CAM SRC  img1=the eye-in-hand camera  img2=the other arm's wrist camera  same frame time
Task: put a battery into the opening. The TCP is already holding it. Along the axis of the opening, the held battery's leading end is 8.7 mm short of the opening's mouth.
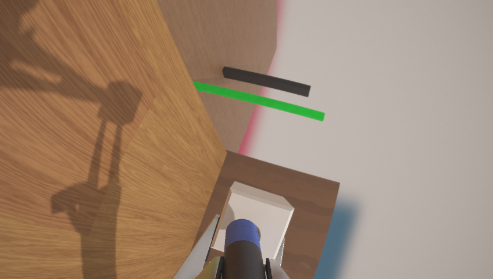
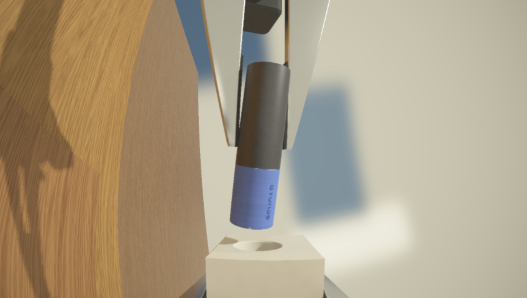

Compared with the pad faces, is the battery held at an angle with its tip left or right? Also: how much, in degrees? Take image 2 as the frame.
left, 3 degrees
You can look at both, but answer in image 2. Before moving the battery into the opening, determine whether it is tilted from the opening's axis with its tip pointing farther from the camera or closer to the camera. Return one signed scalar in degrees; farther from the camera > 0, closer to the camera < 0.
+10
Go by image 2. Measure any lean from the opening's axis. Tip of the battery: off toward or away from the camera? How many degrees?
Away, 10°
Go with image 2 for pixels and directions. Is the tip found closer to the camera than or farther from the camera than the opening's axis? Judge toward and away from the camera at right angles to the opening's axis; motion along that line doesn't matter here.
farther
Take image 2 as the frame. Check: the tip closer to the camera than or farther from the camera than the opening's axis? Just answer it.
farther
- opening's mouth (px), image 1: x=244, y=235
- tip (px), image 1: x=241, y=232
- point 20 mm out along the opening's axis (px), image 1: x=243, y=247
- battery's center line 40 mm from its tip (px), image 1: x=243, y=276
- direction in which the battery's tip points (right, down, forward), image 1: [-0.04, -0.11, 0.99]
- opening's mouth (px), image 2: x=257, y=245
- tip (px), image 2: x=251, y=222
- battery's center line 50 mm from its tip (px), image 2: x=264, y=103
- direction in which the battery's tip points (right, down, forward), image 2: [-0.11, 0.99, 0.00]
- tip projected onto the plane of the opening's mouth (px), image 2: x=251, y=243
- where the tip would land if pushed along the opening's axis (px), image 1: x=242, y=228
